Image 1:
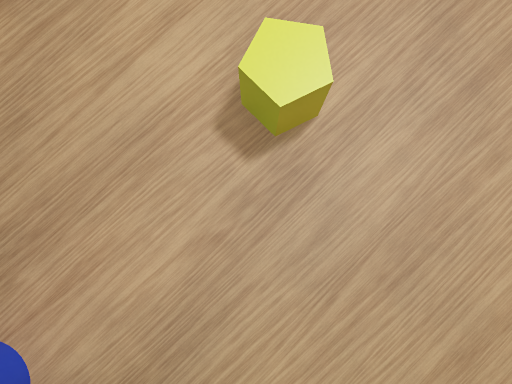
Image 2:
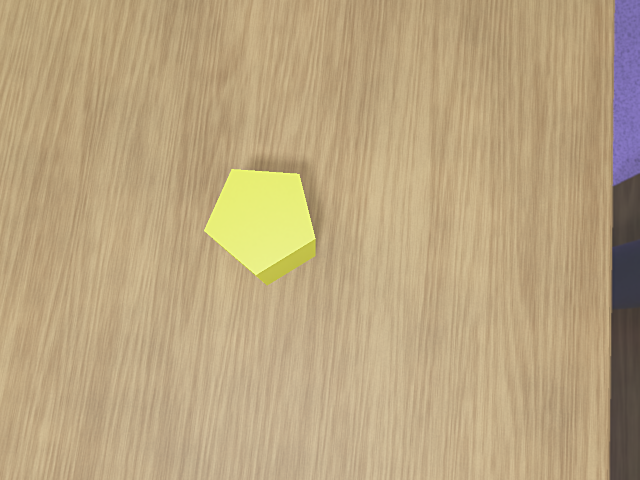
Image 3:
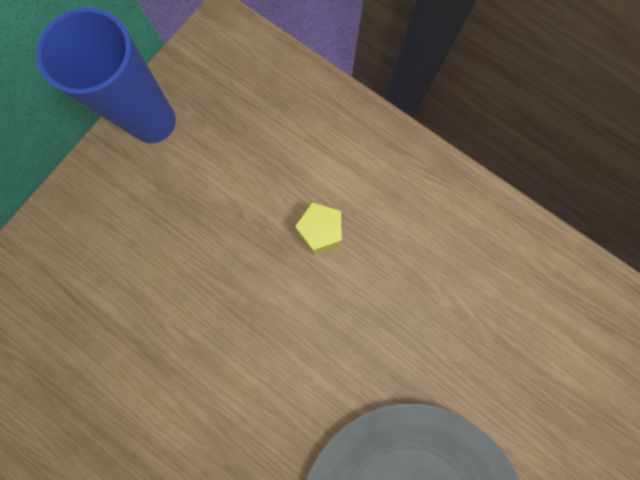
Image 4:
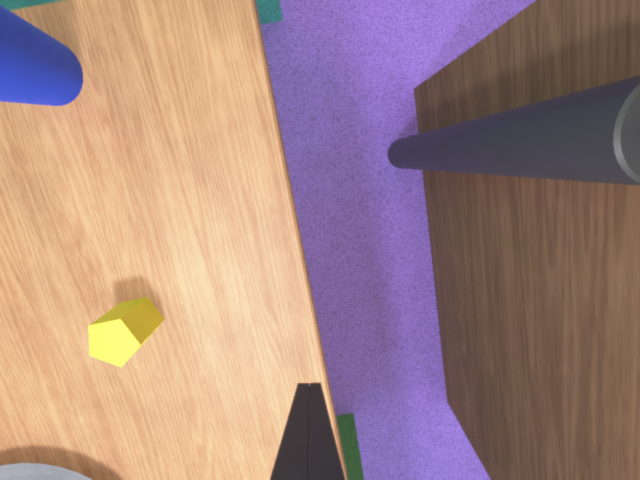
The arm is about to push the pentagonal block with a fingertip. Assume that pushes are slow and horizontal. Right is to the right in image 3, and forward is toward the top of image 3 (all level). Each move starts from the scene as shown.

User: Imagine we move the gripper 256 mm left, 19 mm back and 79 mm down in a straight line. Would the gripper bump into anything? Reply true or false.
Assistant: true

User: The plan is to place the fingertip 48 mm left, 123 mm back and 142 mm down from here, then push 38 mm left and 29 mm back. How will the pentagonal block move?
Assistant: It slides, and turns clockwise by about 45° (seen from above).

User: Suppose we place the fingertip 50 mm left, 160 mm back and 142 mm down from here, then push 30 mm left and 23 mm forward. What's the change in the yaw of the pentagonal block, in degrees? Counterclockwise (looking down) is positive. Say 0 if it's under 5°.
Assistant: 0

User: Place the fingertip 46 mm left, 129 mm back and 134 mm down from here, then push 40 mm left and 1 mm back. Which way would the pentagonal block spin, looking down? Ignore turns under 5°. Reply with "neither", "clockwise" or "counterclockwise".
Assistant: neither

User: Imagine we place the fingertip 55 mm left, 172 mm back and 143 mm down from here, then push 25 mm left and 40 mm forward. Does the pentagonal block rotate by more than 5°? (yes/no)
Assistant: yes

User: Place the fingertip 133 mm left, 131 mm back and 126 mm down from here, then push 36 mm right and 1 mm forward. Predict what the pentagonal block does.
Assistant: It slides along with almost no turn.
